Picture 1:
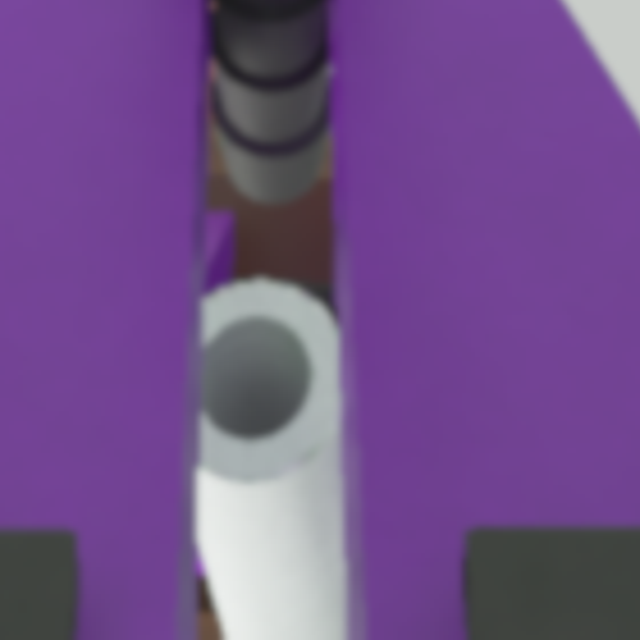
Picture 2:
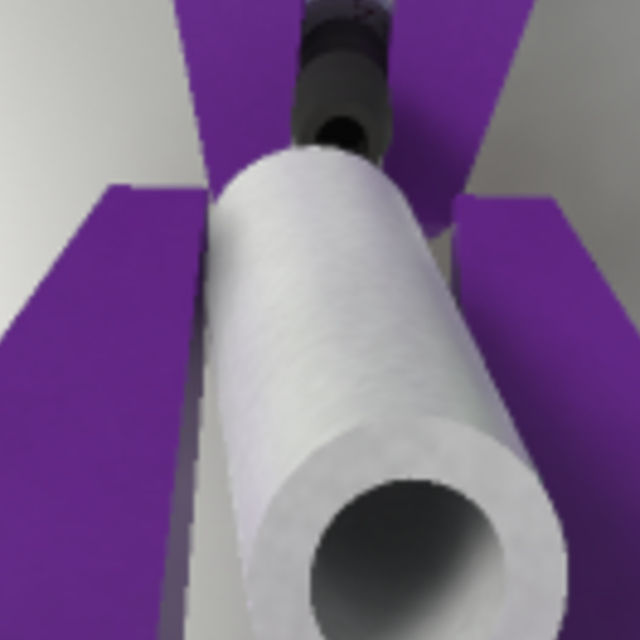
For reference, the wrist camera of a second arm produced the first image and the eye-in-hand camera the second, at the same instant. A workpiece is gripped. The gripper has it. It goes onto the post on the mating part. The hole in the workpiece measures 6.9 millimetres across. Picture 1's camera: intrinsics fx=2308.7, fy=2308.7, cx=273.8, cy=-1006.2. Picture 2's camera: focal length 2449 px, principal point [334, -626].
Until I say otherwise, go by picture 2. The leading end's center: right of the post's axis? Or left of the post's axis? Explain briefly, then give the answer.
Leading end at [309, 257], post at [341, 143]
Gap along the axis ≈ 23.9 mm
Pushed straight on, it lands at [315, 145]
Its miss has a component of 25.6 px left
Scale that way ≈ 16.6 px/mm
Offset = 25.6 / 16.6 = 1.5 mm
Final answer: left

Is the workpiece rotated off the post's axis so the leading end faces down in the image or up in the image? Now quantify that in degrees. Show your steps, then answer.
Leading end at [309, 257]
30 mm back along its center line: [378, 481]
If it were straight, that would be at [297, 479]
The difference has a component of 3.4 px down in the image
At about 26.91 px/mm, that's 3.4 / 26.91 = 0.1 mm
Its tail end leans asin(0.1 / 30) = 0° that way
Final answer: 0 degrees

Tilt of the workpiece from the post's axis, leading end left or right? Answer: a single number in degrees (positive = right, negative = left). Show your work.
Leading end at [309, 257]
30 mm back along its center line: [378, 481]
If it were straight, that would be at [297, 479]
The difference has a component of 80.4 px right
At about 26.09 px/mm, that's 80.4 / 26.09 = 3.1 mm
Its tail end leans asin(3.1 / 30) = 6° that way, so its leading end points left
Final answer: -6
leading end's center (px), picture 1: [253, 376]
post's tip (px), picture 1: [274, 155]
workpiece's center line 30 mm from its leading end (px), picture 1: [308, 604]
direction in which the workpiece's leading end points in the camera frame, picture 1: [-0.12, -0.83, -0.55]
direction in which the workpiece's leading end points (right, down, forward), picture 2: [-0.10, 0.07, 0.99]
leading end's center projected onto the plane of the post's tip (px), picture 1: [245, 151]

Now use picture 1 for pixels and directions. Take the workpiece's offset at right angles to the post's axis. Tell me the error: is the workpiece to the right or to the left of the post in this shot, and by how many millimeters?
To the left, 1.5 millimeters

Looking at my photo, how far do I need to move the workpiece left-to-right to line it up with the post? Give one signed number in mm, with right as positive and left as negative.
+1.5 mm
